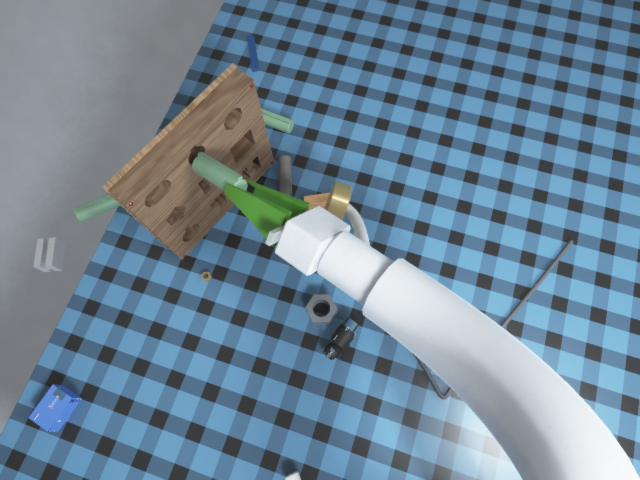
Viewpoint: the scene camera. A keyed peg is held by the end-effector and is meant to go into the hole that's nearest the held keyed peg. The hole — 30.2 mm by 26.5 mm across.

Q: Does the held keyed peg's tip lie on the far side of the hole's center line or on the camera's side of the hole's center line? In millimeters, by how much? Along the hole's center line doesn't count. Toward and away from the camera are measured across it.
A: Far side, 1.8 mm
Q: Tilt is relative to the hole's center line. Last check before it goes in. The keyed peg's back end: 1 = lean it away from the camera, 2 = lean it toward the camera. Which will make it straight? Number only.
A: 1
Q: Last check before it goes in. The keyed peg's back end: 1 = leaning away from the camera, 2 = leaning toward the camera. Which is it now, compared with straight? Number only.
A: 2
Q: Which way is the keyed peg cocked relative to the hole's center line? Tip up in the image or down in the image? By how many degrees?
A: Down, 4.0°
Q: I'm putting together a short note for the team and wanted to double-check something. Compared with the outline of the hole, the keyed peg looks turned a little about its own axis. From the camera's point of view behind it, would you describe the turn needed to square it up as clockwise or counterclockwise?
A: Counterclockwise
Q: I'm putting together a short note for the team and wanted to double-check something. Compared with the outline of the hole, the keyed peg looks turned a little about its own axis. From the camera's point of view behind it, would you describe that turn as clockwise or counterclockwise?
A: Clockwise
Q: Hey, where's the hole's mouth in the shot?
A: [196, 155]
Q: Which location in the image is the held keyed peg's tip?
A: [199, 163]
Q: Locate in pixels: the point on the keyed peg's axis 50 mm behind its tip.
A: [226, 180]
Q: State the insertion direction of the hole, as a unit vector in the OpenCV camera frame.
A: [-0.77, -0.59, 0.24]
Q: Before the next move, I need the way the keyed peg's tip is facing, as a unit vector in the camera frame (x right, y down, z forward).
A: [-0.75, -0.47, 0.46]
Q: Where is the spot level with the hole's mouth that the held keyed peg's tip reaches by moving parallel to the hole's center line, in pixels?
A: [194, 159]
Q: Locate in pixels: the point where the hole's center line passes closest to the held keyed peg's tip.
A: [201, 159]
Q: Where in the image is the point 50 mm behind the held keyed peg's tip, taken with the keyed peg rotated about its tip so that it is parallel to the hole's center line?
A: [229, 186]
